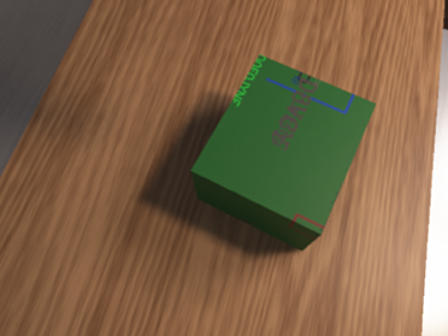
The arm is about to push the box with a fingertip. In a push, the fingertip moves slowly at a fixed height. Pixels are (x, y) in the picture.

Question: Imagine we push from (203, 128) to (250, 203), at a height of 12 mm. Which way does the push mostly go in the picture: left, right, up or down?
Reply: down

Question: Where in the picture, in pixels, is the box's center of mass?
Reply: (281, 154)

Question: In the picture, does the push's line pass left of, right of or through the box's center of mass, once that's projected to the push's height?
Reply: Left of it

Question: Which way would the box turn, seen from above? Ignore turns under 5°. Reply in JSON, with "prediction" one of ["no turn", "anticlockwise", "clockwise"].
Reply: {"prediction": "anticlockwise"}
